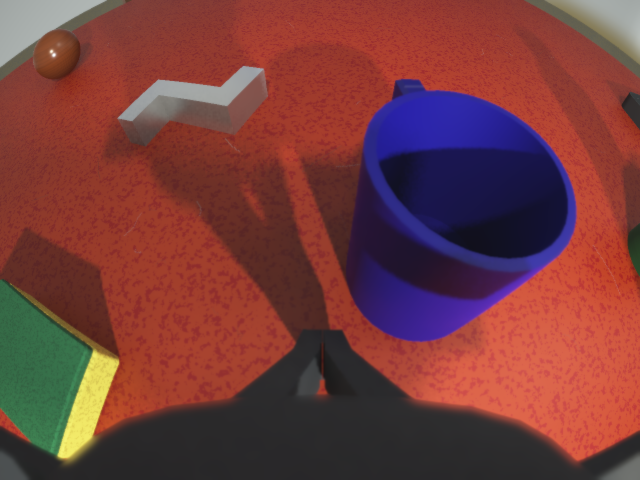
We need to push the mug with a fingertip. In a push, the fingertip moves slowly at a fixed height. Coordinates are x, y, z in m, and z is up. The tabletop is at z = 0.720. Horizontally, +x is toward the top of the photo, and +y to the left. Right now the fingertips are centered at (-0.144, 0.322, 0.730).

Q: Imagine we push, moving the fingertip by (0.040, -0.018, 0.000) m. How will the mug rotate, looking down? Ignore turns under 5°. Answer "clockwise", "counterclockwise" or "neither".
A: clockwise

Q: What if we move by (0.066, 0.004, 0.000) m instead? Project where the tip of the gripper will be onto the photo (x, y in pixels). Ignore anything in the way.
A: (314, 213)
